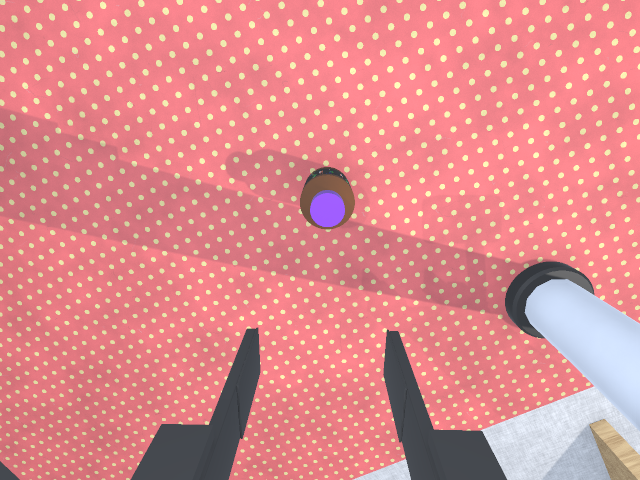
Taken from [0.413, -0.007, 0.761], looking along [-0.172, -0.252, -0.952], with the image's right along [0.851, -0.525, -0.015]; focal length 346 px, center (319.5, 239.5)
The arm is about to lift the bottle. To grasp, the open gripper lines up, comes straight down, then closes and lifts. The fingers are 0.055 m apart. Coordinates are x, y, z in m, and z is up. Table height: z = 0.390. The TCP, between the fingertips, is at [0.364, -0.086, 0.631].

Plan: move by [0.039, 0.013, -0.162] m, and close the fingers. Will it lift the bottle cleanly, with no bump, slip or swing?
No

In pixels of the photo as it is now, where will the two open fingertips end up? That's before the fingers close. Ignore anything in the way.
[322, 203] and [387, 204]

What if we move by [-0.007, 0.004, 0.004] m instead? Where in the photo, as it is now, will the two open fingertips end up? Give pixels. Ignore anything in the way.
[239, 355] and [367, 357]

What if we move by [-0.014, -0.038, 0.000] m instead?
[281, 421] and [397, 424]

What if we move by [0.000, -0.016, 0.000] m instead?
[279, 375] and [401, 377]

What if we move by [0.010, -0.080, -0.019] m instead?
[364, 427] and [466, 429]

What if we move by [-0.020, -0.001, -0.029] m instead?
[239, 335] and [343, 336]

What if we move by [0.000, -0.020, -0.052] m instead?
[293, 321] and [386, 323]

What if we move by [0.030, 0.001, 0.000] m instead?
[316, 318] and [446, 320]

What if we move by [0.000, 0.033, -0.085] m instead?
[254, 233] and [338, 234]
